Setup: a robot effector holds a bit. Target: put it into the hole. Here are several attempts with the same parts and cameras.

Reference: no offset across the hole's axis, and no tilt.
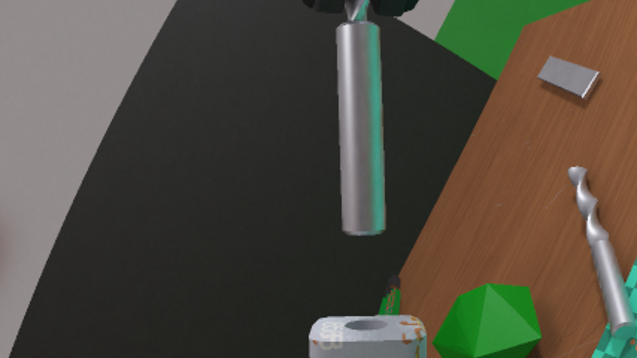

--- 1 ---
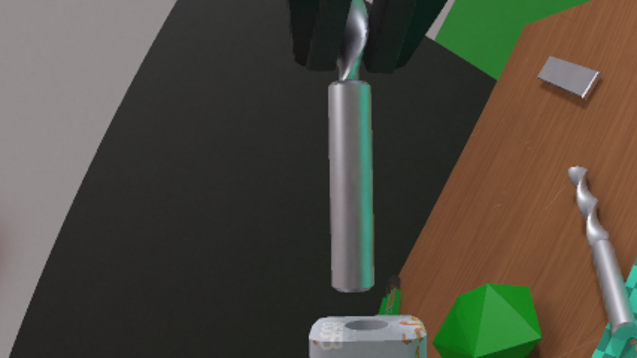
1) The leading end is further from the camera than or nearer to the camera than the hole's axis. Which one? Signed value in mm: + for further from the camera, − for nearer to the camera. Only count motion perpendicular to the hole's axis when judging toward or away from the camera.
2

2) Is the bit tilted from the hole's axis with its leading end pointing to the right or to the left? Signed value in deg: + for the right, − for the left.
-1
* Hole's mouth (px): (366, 324)
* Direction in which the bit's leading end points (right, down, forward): [0.02, 1.00, 0.08]

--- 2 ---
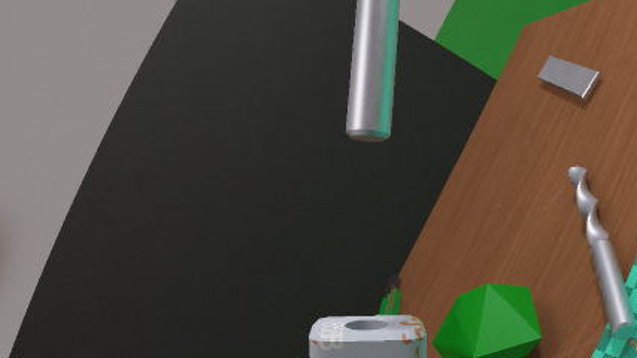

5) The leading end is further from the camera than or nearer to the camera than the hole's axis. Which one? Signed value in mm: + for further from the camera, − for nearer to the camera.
-4

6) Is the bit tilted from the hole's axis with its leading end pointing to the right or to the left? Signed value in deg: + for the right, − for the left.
-6
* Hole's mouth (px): (366, 324)
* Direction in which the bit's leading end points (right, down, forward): [-0.08, 1.00, -0.04]

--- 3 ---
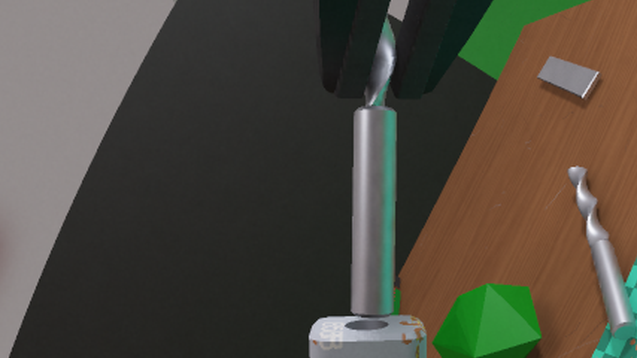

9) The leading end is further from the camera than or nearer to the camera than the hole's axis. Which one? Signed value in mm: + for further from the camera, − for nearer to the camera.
1

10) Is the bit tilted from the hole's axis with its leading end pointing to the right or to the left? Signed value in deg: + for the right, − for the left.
-2
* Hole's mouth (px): (366, 324)
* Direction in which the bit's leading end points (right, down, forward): [-0.02, 1.00, 0.02]

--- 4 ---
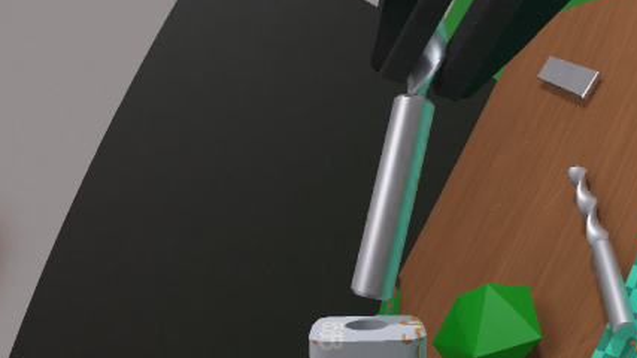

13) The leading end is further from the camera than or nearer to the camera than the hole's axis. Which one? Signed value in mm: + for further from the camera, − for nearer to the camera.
2

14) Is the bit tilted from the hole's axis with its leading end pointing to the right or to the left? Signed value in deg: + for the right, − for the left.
-15
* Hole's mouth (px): (366, 324)
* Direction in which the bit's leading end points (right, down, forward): [-0.23, 0.97, -0.01]

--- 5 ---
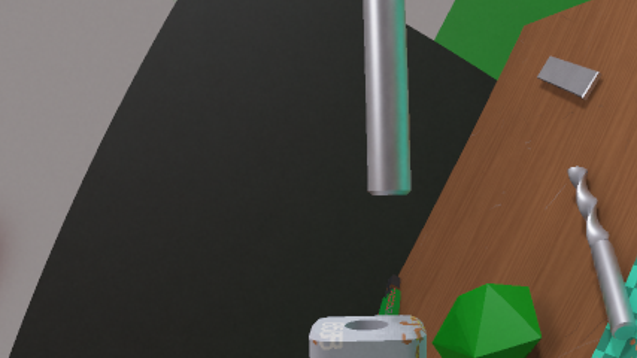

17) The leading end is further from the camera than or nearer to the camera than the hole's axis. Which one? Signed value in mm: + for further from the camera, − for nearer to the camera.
2

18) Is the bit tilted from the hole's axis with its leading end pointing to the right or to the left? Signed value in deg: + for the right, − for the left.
0
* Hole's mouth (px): (366, 324)
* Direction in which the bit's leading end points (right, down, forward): [0.02, 1.00, 0.04]
